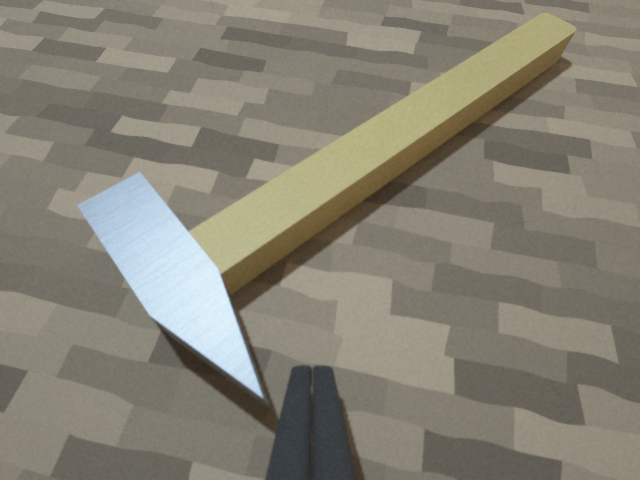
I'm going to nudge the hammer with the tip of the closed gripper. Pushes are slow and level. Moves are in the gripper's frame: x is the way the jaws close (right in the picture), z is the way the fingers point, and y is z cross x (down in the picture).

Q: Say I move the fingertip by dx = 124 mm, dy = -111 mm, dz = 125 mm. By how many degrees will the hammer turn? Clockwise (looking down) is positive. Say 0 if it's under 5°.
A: 0
